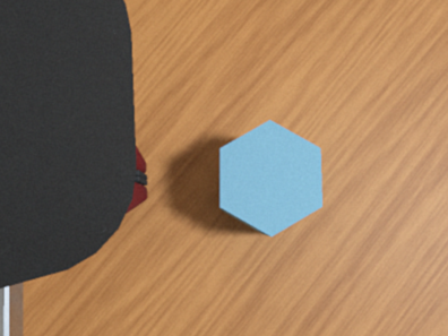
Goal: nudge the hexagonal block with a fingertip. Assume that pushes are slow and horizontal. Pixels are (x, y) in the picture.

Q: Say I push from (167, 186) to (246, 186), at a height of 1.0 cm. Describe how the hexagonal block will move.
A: It slides along with almost no turn.
